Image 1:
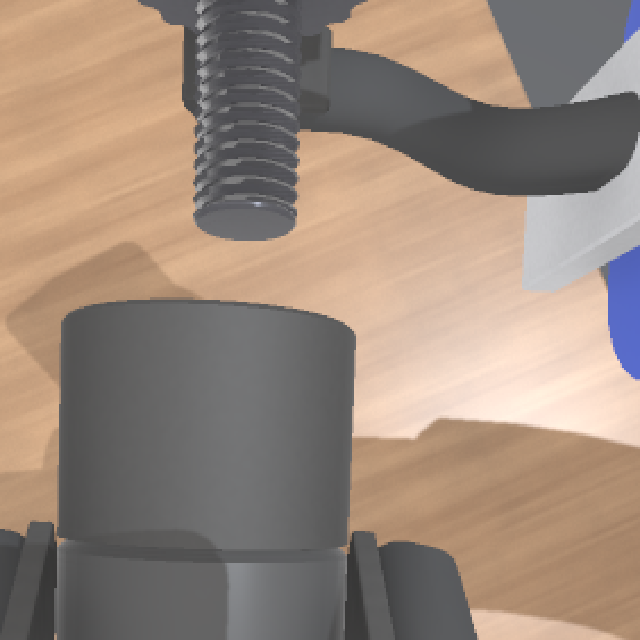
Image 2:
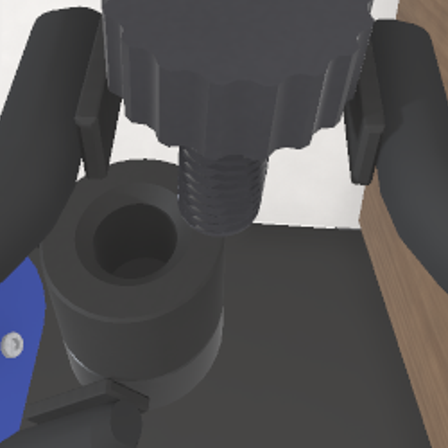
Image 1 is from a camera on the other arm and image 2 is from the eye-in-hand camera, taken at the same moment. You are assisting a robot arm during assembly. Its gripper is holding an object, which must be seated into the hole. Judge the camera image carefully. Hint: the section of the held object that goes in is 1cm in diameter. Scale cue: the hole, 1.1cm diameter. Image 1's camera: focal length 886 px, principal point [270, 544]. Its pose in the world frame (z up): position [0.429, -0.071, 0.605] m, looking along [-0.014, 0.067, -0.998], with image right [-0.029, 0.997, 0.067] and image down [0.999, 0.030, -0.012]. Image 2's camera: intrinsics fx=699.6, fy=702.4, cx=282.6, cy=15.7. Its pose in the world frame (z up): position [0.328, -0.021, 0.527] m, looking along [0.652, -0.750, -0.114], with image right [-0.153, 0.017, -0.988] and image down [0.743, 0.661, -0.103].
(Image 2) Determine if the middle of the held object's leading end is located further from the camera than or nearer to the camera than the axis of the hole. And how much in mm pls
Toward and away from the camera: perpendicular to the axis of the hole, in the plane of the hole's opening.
Nearer, 4 mm
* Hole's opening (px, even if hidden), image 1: [210, 328]
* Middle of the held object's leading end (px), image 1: [245, 225]
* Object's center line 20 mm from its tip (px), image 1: [249, 9]
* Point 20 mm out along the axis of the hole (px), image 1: [218, 76]
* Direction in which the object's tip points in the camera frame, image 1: [-0.02, 1.00, 0.02]
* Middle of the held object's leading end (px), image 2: [219, 201]
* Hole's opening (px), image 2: [134, 231]
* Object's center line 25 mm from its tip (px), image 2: [234, 46]
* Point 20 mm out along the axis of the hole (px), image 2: [122, 132]
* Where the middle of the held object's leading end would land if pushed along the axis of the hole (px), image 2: [218, 253]
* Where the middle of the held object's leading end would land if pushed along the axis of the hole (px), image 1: [241, 350]
